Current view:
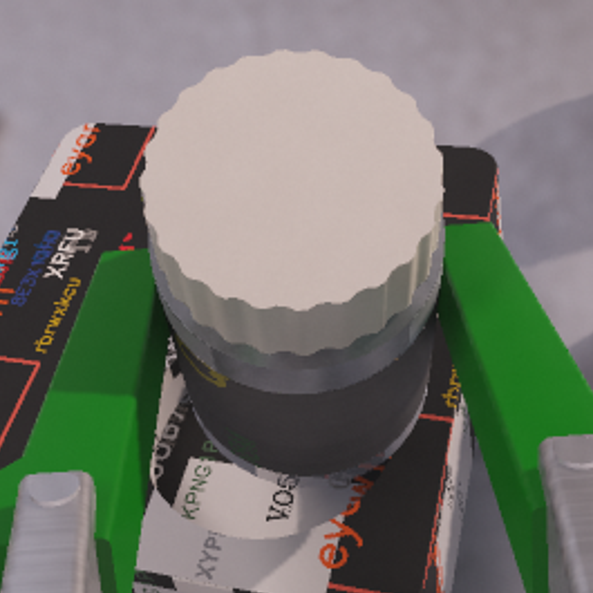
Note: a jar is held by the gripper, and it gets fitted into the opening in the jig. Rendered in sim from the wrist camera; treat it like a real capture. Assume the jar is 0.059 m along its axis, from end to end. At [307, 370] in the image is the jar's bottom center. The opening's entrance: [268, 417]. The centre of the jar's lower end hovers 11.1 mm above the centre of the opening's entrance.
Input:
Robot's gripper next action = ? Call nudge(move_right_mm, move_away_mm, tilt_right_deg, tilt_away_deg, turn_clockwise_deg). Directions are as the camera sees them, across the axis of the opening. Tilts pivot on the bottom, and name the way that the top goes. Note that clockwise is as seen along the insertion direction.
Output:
nudge(-7.6, 1.5, -3, 16, 0)

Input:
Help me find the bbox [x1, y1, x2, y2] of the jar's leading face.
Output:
[201, 274, 414, 477]

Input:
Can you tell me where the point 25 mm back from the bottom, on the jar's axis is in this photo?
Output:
[301, 299]

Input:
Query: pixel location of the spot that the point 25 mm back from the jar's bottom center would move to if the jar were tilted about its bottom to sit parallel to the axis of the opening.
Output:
[281, 262]

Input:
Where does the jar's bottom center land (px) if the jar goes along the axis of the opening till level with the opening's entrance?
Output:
[316, 413]
